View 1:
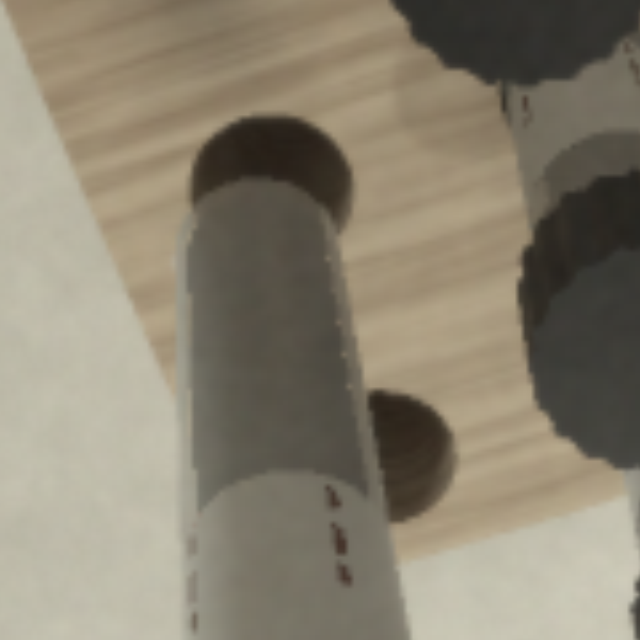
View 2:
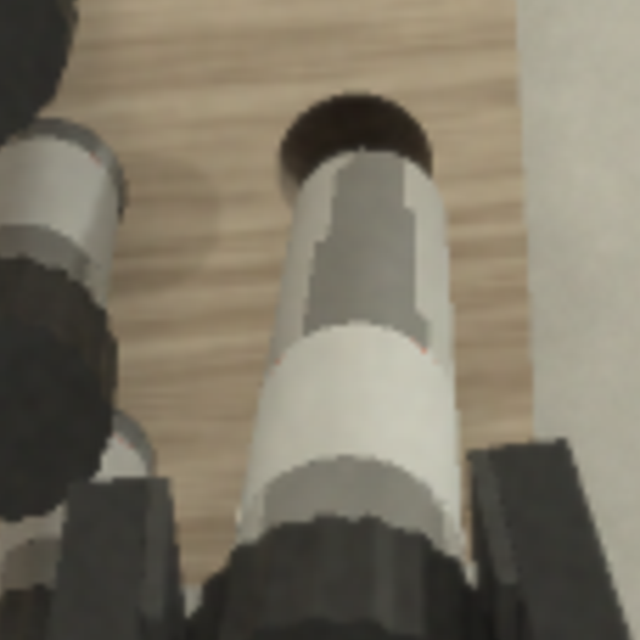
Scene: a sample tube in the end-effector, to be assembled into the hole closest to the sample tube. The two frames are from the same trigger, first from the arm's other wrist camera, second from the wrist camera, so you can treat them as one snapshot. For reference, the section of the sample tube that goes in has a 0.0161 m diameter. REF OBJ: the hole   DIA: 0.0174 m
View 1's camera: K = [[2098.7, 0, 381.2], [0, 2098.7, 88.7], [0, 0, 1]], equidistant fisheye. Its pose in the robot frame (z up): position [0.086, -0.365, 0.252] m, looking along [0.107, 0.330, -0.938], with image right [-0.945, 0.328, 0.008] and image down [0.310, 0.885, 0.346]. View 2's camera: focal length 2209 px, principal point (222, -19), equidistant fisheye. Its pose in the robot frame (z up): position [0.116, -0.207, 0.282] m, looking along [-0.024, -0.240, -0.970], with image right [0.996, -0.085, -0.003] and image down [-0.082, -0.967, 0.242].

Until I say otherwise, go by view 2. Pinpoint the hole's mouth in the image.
(355, 167)
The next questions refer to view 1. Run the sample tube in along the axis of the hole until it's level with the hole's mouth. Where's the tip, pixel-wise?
(263, 187)
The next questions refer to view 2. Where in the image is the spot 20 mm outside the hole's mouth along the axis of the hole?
(365, 230)
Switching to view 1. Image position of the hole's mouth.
(271, 191)
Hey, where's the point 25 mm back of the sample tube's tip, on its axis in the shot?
(269, 375)
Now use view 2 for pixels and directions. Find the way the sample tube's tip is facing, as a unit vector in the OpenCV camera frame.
[0.08, -0.19, 0.98]
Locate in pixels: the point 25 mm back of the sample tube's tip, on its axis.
(364, 300)
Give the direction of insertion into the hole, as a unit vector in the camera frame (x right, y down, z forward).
[0.00, -0.24, 0.97]
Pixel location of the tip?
(369, 221)
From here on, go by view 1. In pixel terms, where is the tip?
(256, 249)
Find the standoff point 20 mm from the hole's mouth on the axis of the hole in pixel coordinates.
(262, 273)
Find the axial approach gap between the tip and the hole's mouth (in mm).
15.6
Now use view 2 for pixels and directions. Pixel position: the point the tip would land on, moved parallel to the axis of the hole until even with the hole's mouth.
(360, 173)
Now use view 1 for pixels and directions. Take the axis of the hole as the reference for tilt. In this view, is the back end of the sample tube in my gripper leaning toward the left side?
No
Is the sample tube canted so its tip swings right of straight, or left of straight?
Left
